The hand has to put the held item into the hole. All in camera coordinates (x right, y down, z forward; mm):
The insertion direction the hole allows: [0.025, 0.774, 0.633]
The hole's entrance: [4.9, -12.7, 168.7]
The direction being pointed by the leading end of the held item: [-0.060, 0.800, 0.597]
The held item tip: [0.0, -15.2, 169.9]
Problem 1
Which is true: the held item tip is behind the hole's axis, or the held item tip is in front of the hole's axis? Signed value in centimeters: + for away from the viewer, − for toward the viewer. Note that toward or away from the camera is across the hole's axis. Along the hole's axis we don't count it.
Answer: +0.25

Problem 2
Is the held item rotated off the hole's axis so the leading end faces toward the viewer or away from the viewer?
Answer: toward

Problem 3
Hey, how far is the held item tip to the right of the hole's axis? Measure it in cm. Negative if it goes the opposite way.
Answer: -0.49

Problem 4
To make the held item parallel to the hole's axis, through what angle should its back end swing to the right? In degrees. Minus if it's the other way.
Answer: -5
